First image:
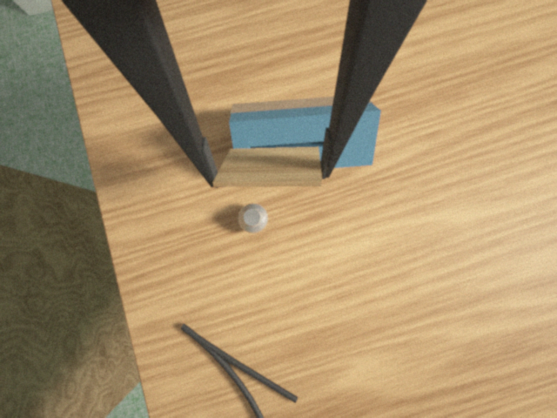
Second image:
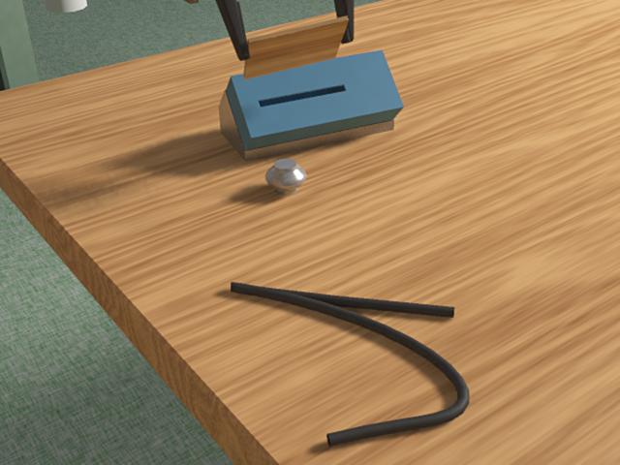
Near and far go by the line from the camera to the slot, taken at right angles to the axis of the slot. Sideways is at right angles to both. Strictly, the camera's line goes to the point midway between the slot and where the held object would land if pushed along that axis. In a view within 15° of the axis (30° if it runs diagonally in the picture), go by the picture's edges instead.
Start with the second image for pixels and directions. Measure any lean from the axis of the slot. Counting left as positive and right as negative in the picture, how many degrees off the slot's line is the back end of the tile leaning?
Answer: 6°
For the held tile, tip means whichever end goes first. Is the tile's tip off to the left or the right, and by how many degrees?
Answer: The right, 6°
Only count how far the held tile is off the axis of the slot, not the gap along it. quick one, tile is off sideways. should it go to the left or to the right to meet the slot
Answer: to the right
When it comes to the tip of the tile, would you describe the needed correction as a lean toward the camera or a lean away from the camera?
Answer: Toward
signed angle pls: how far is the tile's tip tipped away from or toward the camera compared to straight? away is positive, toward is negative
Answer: +5°
